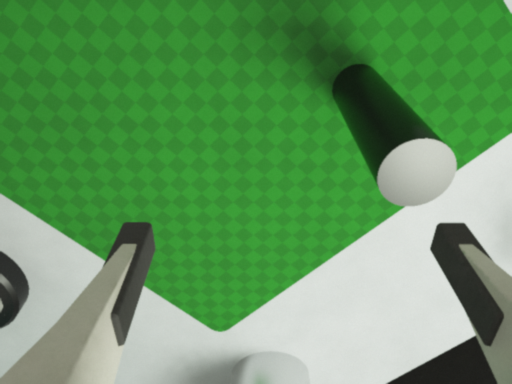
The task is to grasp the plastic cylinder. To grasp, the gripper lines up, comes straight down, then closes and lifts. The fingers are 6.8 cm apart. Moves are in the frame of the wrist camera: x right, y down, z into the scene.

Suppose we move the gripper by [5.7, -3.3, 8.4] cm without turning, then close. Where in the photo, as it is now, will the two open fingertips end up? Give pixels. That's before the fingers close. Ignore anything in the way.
[326, 142] and [476, 142]

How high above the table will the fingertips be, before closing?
8.5 cm

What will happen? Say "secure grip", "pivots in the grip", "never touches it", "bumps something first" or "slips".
secure grip
